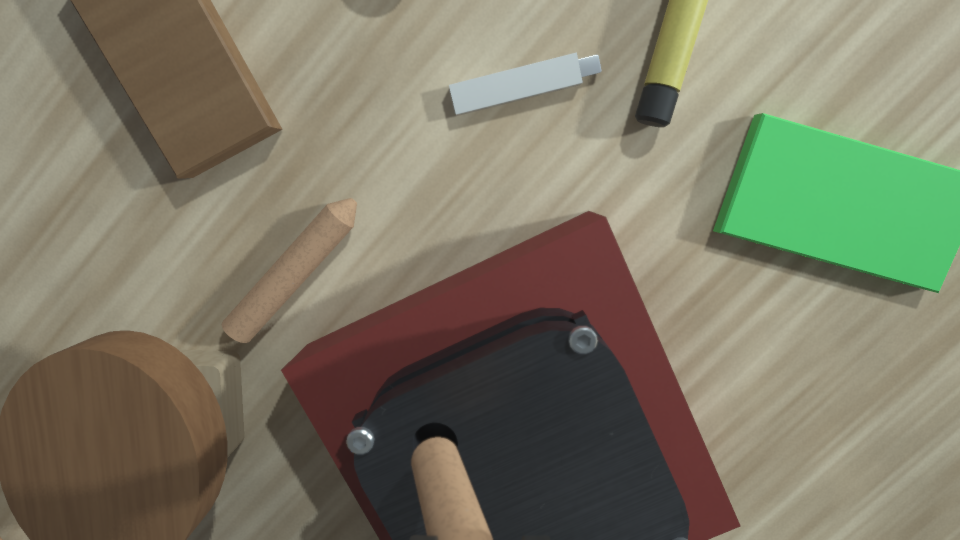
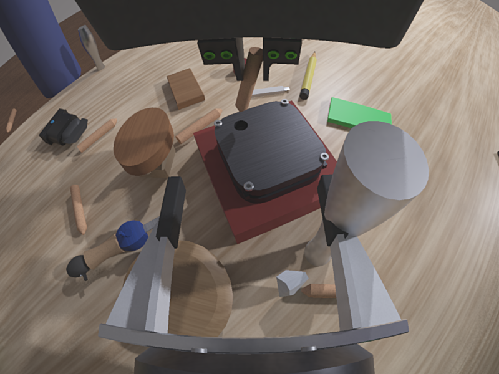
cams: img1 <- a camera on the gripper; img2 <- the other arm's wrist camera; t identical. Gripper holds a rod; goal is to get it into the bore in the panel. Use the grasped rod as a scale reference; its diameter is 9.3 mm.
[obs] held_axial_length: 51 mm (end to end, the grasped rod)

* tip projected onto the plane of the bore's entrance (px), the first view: (434, 422)
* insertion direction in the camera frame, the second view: [0.03, 0.48, 0.87]
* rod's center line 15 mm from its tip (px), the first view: (443, 487)

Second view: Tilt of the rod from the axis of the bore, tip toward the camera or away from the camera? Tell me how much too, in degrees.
away, 3°

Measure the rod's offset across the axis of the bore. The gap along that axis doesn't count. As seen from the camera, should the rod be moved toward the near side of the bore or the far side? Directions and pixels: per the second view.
near

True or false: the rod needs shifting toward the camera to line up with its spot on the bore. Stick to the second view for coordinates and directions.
True
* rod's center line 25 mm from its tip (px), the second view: (247, 84)
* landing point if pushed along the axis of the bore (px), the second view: (241, 120)
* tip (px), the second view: (240, 111)
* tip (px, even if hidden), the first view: (430, 444)
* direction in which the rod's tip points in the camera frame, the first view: [-0.25, -0.19, 0.95]
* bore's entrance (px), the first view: (435, 443)

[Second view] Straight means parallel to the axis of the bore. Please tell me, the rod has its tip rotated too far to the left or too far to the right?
Too far to the left.
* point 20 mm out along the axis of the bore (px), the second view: (238, 105)
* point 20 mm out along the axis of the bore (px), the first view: (426, 498)

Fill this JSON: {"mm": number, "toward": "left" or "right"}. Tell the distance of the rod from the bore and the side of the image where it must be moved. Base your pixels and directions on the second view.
{"mm": 0.6, "toward": "left"}
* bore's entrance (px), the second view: (240, 125)
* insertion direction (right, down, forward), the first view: [0.00, -0.18, 0.98]

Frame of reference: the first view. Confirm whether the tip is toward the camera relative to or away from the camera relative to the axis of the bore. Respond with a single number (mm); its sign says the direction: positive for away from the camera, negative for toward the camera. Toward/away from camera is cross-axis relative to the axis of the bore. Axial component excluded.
-5.0
